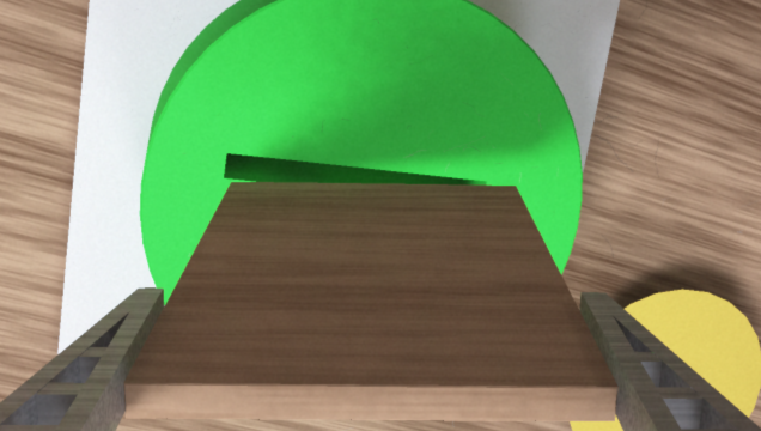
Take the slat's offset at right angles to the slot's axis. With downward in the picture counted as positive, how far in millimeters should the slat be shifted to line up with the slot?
+1.6 mm
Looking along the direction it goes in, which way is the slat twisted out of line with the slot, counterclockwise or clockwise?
It's twisted 8° counterclockwise out of line.
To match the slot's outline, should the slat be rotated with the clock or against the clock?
with
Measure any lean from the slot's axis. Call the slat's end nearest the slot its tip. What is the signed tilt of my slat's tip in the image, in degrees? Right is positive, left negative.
11°
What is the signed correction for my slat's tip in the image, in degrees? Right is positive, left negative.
-11°
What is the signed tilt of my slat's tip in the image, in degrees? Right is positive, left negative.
11°
